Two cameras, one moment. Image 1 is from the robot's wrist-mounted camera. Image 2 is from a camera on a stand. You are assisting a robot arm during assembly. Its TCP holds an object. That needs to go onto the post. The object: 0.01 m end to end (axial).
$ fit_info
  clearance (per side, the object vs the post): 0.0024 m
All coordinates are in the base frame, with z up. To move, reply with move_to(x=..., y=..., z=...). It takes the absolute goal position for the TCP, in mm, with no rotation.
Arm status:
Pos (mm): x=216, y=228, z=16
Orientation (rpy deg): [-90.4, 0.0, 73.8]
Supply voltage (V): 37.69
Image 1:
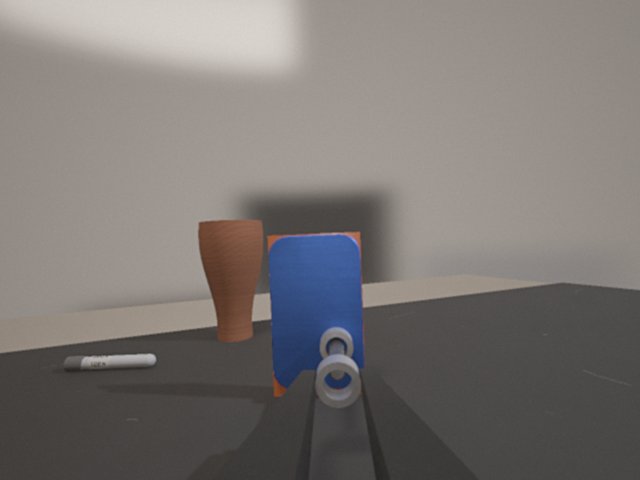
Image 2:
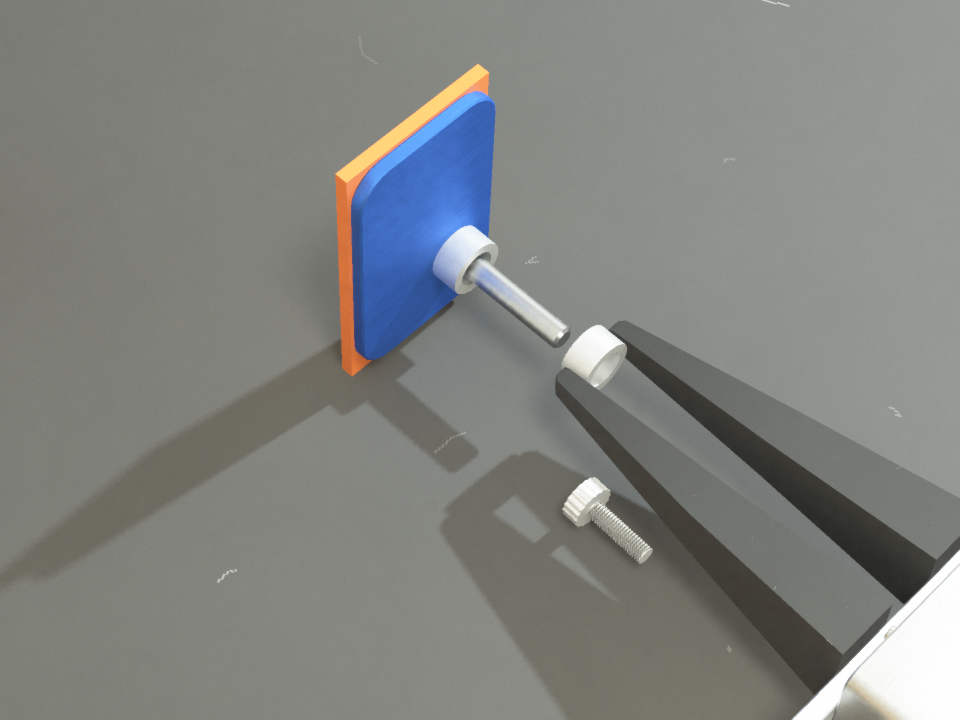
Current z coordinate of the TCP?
16
